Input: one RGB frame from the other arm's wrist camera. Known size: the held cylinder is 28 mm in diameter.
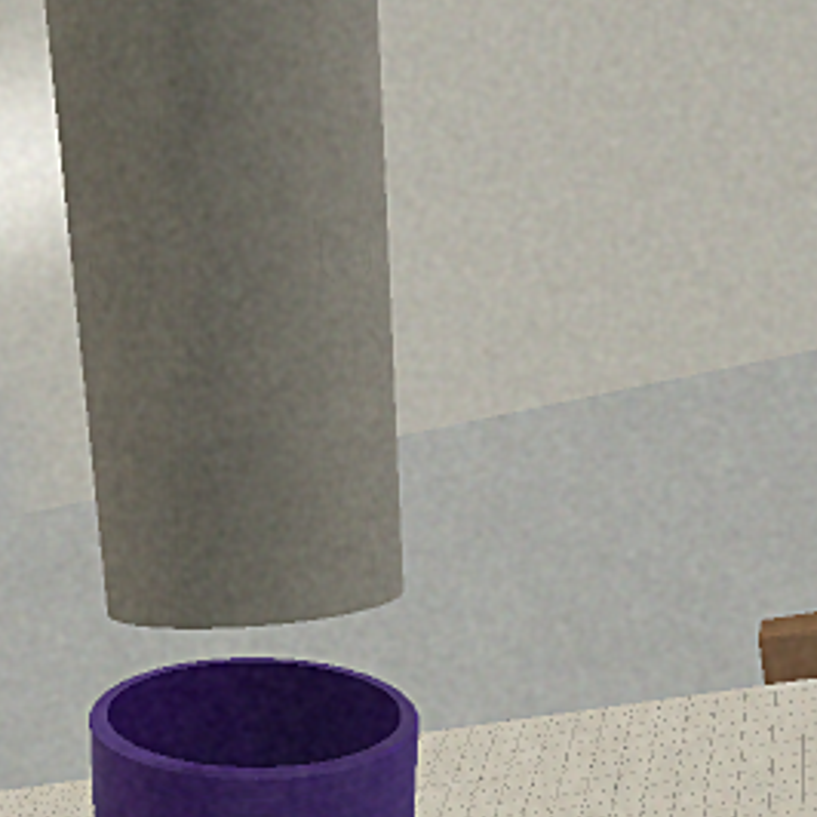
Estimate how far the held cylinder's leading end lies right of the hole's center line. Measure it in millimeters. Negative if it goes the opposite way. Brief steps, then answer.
Tip at (255, 600), hole at (254, 710)
Gap along the axis ≈ 11.1 mm
Pushed straight in, it lands at (254, 710)
Its miss has a component of 0.2 px right
Scale that way ≈ 10.27 px/mm
Offset = 0.2 / 10.27 = 0.0 mm
=> 0.0
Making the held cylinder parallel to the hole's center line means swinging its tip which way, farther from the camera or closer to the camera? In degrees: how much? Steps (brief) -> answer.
If it were straight, the held cylinder would be seen about 73° from end-on
It's seen about 81° from end-on
Its back end leans 81 - 73 = 8° farther from the camera, so its tip points closer to the camera
=> 8 degrees farther
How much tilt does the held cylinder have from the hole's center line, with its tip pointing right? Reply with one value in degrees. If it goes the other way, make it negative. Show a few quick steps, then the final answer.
Tip at (255, 600)
30 mm back along its center line: (230, 260)
If it were straight, that would be at (257, 261)
The difference has a component of 27.7 px left
At about 11.46 px/mm, that's 27.7 / 11.46 = 2.4 mm
Its back end leans asin(2.4 / 30) = 5° that way, so its tip points right
=> 5
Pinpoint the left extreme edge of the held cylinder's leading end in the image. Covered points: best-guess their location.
(107, 611)
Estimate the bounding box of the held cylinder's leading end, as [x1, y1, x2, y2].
[107, 575, 403, 629]
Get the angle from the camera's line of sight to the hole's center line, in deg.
69
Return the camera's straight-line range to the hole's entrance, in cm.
16.7 cm
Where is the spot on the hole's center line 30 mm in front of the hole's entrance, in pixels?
(256, 393)
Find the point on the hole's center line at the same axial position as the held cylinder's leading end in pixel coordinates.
(254, 600)
